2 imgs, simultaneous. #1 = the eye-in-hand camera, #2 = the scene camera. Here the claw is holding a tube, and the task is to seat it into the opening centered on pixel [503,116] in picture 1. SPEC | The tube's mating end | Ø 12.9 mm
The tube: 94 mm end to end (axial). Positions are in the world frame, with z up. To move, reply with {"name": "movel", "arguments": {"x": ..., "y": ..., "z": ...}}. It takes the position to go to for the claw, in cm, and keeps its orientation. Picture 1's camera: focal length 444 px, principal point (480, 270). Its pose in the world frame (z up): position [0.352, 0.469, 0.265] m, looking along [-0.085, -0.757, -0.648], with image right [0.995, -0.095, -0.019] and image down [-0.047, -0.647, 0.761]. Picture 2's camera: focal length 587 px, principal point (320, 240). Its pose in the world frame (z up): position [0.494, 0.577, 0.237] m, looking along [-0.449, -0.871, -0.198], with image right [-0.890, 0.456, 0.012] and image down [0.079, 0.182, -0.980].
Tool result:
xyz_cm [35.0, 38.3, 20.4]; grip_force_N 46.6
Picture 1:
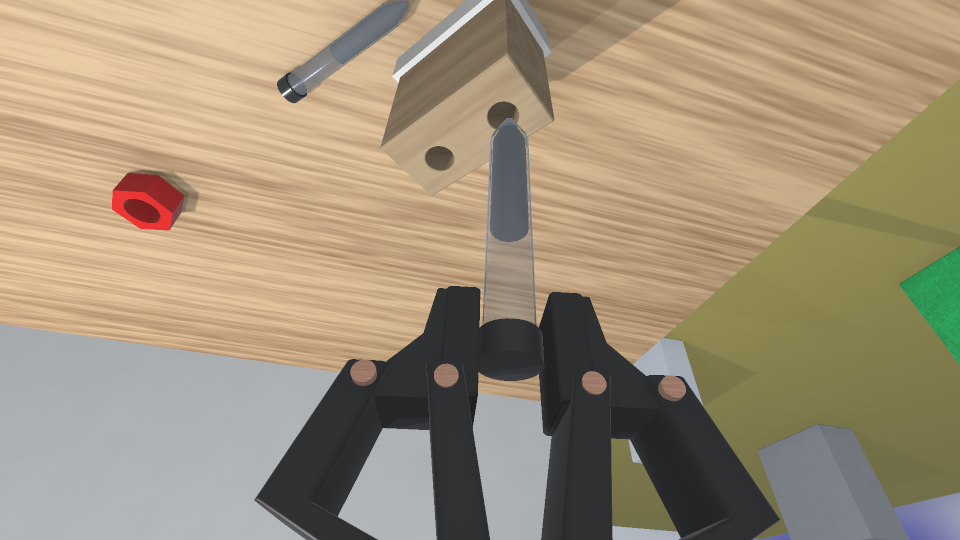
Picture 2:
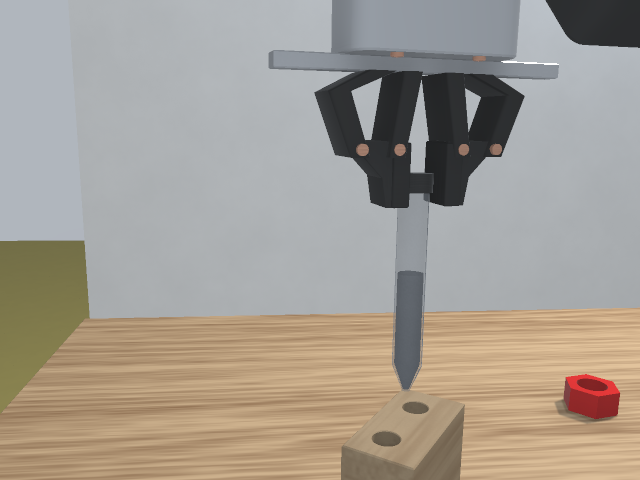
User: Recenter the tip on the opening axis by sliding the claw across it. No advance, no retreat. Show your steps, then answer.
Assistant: Now at [35.0, 38.3, 20.4]
Move by [-0.2, -1.7, 0.0]
x: 35.0 - 0.2 = 34.8
y: 38.3 - 1.7 = 36.6
z: 20.4 + 0.0 = 20.4
So: {"name": "movel", "arguments": {"x": 34.8, "y": 36.6, "z": 20.4}}
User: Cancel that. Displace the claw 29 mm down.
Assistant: {"name": "movel", "arguments": {"x": 35.0, "y": 38.3, "z": 17.5}}
